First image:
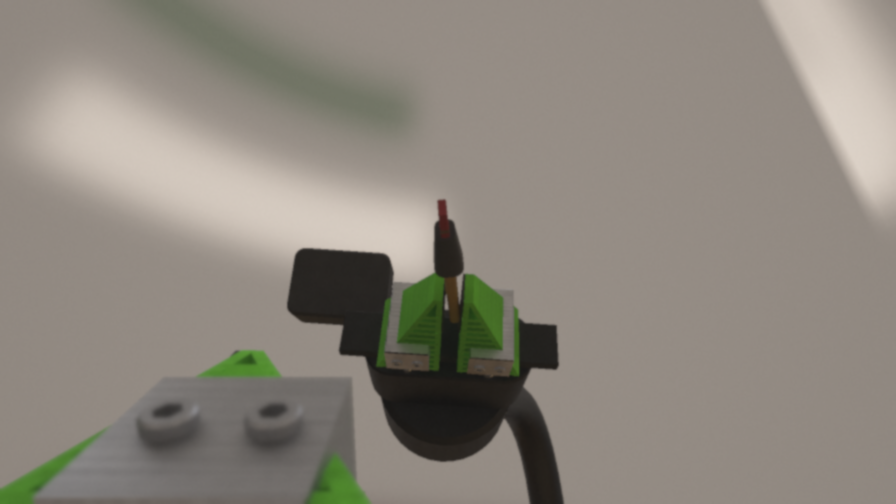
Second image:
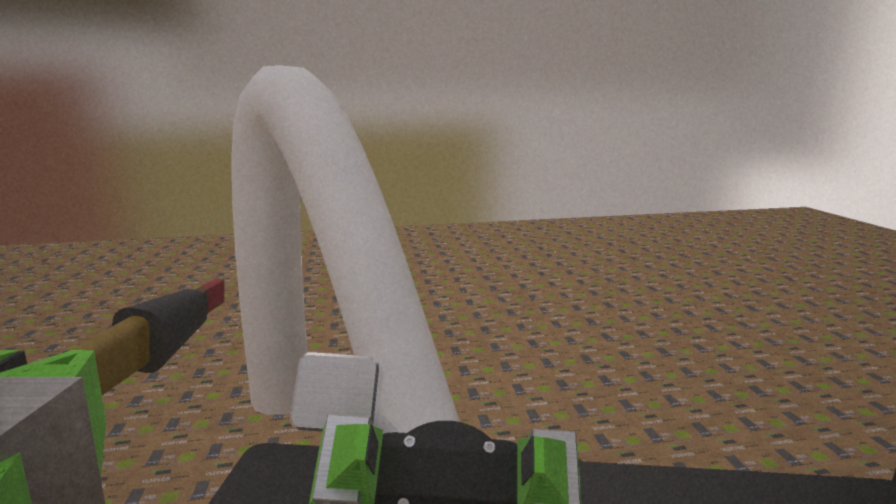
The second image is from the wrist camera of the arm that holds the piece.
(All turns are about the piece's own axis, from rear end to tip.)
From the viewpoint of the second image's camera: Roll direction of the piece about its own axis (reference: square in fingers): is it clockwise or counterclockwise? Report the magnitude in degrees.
Clockwise, 7 degrees
